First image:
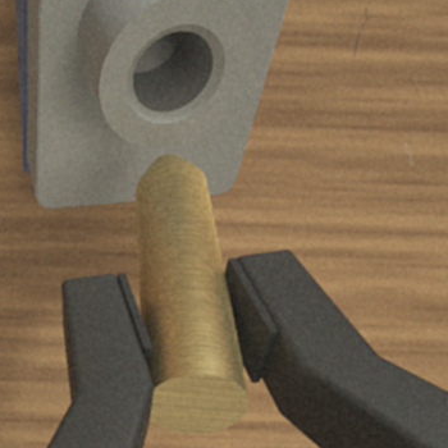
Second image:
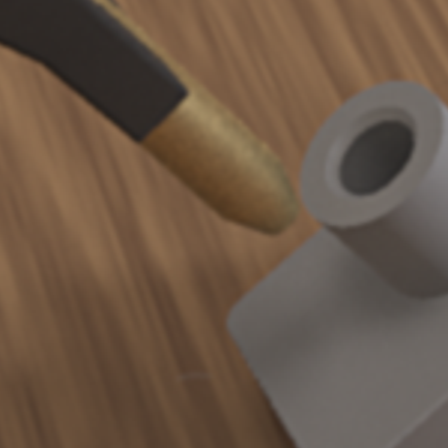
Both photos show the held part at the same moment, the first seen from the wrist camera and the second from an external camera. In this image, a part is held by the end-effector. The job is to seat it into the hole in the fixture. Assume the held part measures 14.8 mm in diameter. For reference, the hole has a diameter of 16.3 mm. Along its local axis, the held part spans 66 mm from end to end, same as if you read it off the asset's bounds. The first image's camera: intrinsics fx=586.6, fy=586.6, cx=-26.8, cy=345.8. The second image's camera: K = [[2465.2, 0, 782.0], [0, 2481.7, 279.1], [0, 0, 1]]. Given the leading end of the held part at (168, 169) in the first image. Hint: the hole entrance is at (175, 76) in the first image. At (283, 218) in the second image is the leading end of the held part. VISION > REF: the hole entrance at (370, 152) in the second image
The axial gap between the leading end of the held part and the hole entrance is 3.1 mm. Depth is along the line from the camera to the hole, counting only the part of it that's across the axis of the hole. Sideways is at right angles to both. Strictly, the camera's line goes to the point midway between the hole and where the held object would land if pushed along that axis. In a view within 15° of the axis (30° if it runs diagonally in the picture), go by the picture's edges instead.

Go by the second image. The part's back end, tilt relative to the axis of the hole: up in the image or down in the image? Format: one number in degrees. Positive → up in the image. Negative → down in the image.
+0.7
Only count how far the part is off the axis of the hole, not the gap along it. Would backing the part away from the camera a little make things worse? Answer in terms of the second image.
Yes
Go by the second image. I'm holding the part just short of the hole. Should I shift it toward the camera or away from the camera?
I should shift it toward the camera.
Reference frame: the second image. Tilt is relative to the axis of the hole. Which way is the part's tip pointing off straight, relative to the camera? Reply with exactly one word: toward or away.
toward
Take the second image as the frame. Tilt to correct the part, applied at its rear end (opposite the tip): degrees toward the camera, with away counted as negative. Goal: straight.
12.1°
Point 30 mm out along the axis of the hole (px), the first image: (226, 148)
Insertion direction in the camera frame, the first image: [-0.05, -0.72, 0.69]
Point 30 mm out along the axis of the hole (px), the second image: (272, 58)
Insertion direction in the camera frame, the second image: [0.44, 0.50, 0.75]
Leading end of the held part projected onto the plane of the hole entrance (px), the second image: (293, 227)
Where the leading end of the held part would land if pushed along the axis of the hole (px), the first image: (164, 162)
